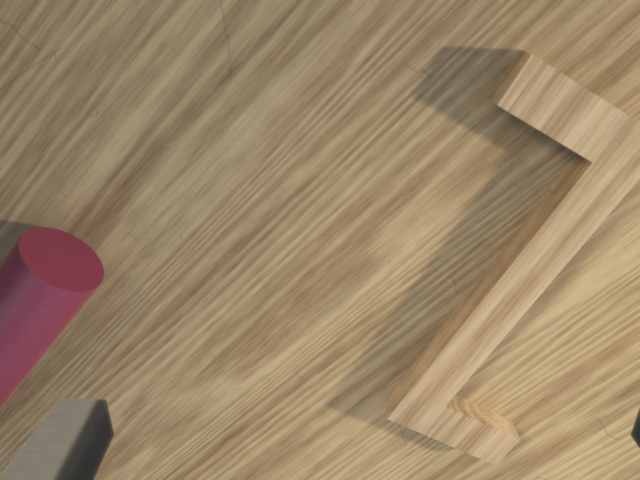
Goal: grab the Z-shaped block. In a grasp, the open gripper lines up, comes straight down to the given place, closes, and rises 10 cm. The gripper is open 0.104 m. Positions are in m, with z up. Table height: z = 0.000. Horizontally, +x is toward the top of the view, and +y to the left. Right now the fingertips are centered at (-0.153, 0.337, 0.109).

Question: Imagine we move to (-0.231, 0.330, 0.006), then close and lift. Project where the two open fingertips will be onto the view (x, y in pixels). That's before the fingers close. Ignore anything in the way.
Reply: (240, 377) and (480, 377)

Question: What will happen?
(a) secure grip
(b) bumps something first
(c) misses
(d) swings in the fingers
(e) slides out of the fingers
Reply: a

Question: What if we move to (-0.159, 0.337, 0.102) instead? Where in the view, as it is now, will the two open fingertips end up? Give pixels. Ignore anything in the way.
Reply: (127, 412) and (611, 413)

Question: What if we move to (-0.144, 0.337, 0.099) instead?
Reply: (121, 346) and (620, 346)
